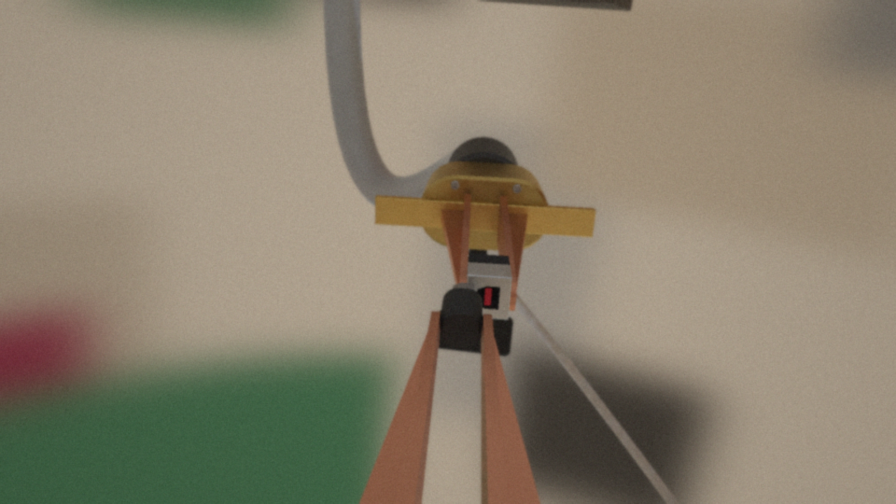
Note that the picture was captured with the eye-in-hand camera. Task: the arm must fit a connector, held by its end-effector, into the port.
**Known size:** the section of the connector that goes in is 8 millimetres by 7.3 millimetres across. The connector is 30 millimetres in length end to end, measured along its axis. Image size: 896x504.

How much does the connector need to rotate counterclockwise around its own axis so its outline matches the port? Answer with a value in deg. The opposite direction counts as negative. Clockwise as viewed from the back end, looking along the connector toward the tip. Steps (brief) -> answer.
Across its tip, its midline runs from (452, 292) to (473, 293)
Matched to the port, that would run from (452, 292) to (473, 293)
So it's rolled about 0°
Answer: 0
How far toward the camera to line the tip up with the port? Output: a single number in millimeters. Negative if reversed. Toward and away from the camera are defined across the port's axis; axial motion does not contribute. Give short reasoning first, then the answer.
Tip at (463, 292), port at (488, 297)
Gap along the axis ≈ 0.1 mm
Pushed straight in, it lands at (463, 292)
Its miss has a component of 4.7 px toward the camera
Scale that way ≈ 2.62 px/mm
Offset = 4.7 / 2.62 = 1.8 mm
Answer: -1.8
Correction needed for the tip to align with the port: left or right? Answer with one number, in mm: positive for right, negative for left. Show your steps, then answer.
Tip at (463, 292), port at (488, 297)
Gap along the axis ≈ 0.1 mm
Pushed straight in, it lands at (463, 292)
Its miss has a component of 25.0 px left
Scale that way ≈ 2.84 px/mm
Offset = 25.0 / 2.84 = 8.8 mm
Answer: +8.8
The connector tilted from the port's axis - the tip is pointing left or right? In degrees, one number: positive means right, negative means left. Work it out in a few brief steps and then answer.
Tip at (463, 292)
30 mm back along its center line: (460, 330)
If it were straight, that would be at (460, 330)
The difference has a component of 0.0 px left
At about 3.29 px/mm, that's 0.0 / 3.29 = 0.0 mm
Its back end leans asin(0.0 / 30) = 0° that way
Answer: 0
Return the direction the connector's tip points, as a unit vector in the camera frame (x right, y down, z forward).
[0.04, -0.31, 0.95]
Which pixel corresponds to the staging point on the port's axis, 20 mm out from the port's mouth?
(489, 322)
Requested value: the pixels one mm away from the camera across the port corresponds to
2.6
